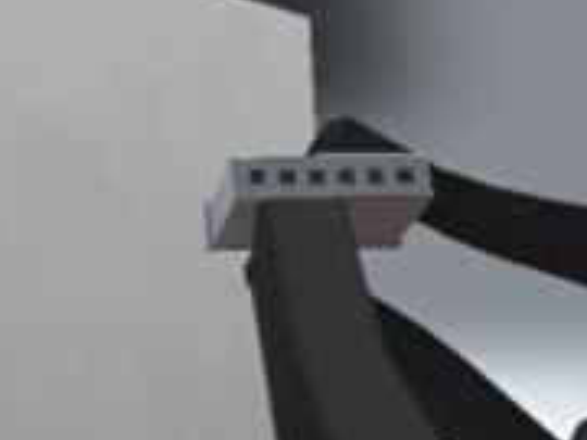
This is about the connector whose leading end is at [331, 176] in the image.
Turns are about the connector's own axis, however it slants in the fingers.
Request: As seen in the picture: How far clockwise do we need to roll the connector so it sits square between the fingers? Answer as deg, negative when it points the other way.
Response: 32

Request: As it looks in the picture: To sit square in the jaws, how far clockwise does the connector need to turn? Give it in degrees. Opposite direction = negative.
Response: 32

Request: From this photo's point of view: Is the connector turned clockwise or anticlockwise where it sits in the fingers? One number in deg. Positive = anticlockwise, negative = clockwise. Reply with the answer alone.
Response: 32

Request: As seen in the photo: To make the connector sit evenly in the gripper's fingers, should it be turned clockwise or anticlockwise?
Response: Clockwise
